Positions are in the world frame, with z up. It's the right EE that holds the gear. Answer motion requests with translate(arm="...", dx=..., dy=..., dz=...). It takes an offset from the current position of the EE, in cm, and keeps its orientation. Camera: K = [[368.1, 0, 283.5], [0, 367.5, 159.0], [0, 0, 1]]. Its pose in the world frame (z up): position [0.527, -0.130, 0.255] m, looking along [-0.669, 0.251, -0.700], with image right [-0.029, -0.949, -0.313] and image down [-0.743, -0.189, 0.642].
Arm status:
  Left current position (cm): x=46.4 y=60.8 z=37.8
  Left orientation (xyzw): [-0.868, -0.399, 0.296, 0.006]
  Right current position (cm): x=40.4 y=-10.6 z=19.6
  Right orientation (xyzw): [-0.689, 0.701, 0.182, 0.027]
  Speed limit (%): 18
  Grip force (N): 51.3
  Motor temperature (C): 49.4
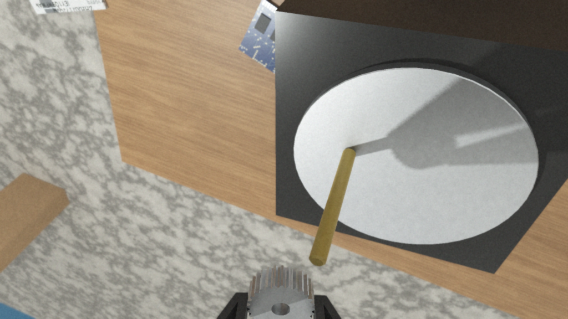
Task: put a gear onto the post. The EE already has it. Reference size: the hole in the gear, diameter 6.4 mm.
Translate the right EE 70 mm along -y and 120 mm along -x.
translate(arm="right", dx=-12.0, dy=-7.0, dz=0.0)
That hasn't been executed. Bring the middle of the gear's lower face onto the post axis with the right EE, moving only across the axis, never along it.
translate(arm="right", dx=1.2, dy=-1.1, dz=0.0)
